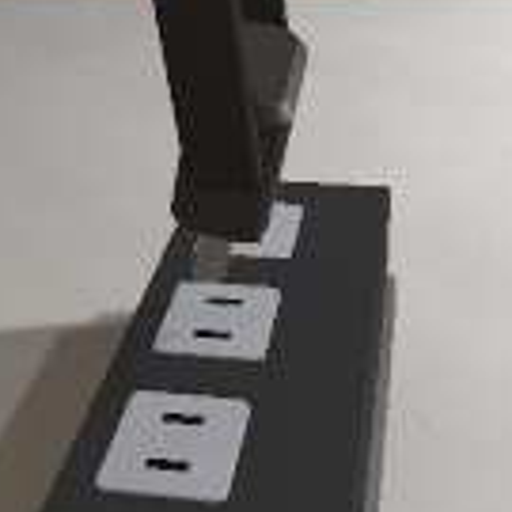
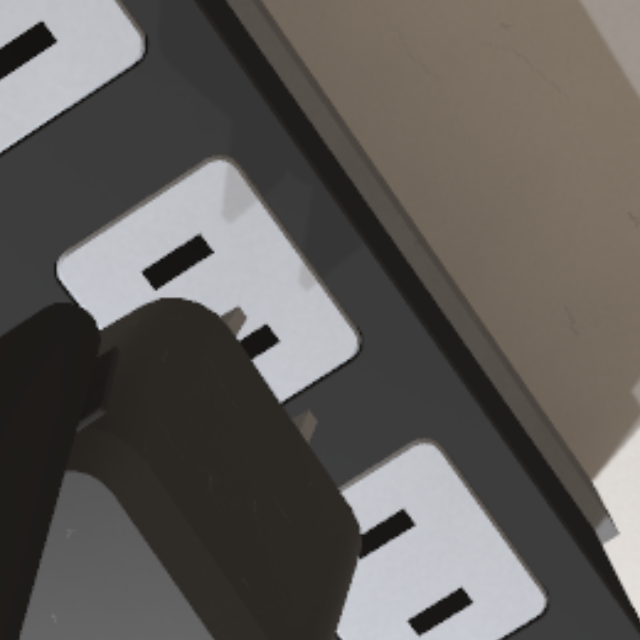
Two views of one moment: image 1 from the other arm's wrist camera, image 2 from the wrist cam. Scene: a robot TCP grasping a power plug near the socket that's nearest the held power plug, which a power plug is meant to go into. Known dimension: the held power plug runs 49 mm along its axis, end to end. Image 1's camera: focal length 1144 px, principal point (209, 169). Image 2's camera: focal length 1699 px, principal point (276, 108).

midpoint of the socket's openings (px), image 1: (218, 317)
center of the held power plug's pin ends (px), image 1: (213, 259)
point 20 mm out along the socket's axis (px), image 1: (215, 230)
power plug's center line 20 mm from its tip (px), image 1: (228, 183)
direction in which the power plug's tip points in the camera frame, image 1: [-0.14, 0.77, 0.62]
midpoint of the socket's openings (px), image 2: (211, 307)
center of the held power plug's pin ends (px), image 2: (253, 376)
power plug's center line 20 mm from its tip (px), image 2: (206, 465)
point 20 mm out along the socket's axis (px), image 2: (224, 395)
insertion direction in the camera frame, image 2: [-0.10, -0.31, 0.95]
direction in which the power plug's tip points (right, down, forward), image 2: [0.20, -0.25, 0.95]
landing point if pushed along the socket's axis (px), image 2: (244, 328)
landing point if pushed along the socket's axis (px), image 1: (214, 306)
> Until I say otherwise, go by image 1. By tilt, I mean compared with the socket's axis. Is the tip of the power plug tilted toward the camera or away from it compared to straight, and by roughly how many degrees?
Away from the camera, 15°
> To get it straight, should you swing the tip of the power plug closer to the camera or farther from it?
closer
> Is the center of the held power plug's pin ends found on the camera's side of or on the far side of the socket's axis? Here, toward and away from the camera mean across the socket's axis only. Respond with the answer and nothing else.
far side
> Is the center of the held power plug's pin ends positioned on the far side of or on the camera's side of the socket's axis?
far side
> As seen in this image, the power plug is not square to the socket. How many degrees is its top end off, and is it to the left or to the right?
10 degrees, to the right
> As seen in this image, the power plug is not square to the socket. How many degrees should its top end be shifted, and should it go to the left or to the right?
10 degrees, to the left
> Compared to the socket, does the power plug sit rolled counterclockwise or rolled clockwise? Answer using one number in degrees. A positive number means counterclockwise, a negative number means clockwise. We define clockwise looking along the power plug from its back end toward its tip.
+1
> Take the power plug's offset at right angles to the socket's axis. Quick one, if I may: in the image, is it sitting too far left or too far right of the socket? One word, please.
left
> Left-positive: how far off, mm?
0.7 mm
